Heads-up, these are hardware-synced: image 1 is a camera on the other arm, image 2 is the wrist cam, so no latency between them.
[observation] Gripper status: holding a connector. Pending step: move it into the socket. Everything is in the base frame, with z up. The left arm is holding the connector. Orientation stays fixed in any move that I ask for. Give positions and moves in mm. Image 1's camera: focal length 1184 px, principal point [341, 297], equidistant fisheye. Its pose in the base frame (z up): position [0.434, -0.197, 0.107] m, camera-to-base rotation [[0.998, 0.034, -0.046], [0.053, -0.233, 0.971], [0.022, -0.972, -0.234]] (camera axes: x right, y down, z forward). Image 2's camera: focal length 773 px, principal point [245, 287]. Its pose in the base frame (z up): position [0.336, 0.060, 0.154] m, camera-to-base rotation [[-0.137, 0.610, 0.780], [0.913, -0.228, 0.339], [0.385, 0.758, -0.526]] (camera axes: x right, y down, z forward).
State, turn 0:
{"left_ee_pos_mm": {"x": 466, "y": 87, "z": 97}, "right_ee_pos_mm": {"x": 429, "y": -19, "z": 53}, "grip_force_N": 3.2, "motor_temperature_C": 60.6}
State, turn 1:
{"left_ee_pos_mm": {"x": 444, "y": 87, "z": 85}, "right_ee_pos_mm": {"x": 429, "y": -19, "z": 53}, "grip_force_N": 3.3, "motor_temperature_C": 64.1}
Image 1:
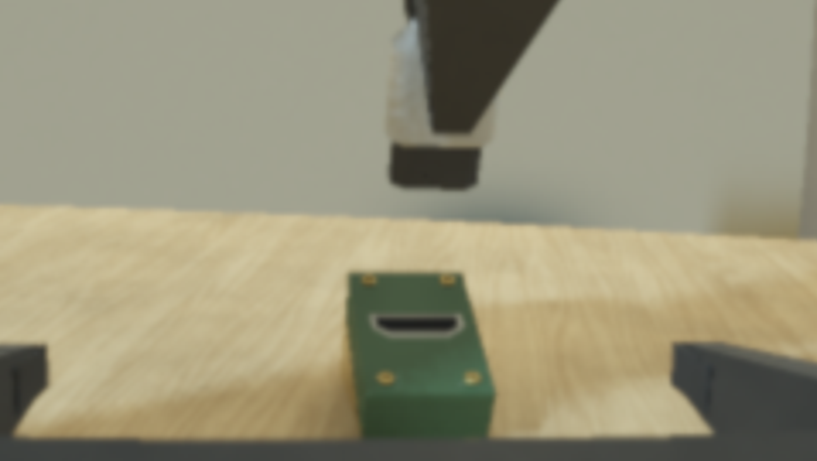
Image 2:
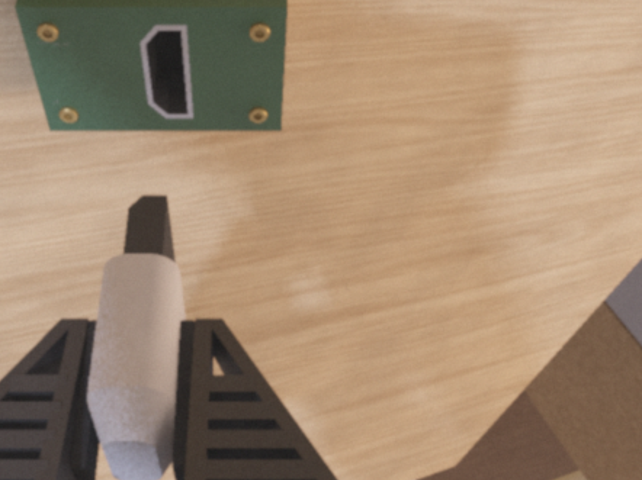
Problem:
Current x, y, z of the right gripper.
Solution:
{"x": 429, "y": -19, "z": 53}
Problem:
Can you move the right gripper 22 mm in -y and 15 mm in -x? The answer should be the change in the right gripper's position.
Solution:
{"x": -15, "y": -22, "z": 0}
